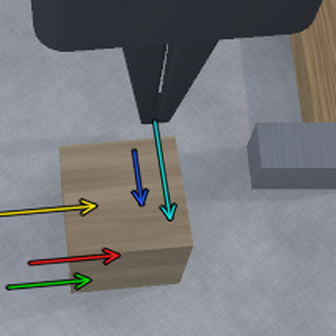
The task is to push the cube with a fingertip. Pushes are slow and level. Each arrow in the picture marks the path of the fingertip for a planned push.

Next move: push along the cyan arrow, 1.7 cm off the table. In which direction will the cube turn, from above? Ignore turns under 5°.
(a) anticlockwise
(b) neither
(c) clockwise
c
